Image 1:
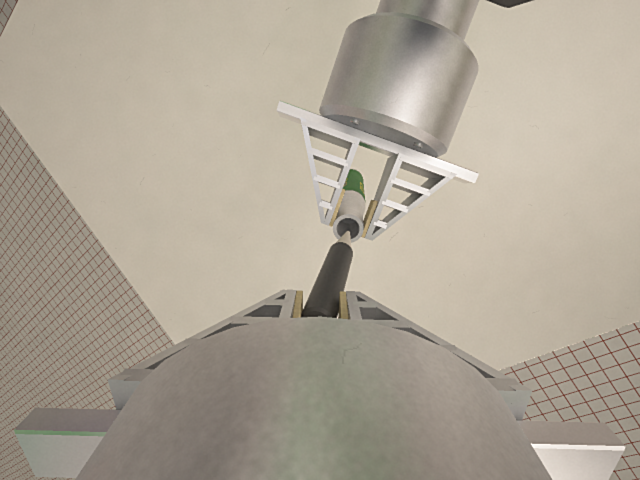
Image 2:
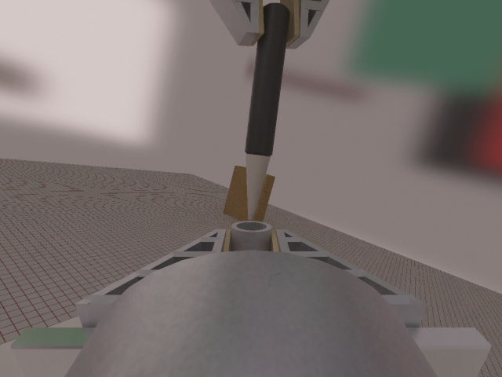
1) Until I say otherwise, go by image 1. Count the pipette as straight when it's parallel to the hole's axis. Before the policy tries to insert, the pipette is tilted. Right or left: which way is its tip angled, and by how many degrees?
Right, 5 degrees
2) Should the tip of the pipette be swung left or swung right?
It should be swung left.
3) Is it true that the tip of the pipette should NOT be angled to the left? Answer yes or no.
no
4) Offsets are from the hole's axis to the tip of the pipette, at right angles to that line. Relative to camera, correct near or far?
Near
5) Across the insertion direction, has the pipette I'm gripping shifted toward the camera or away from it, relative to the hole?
It has shifted away from the camera.
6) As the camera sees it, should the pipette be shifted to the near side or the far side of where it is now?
the near side
